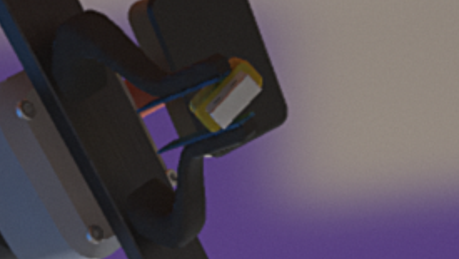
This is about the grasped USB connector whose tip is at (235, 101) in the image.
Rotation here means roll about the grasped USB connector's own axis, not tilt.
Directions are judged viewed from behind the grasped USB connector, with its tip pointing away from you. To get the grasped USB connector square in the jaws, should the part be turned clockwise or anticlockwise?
anticlockwise
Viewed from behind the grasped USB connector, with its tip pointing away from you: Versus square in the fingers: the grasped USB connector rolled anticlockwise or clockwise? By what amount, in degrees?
19° clockwise
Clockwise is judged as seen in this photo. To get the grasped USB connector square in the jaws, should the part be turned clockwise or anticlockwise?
clockwise
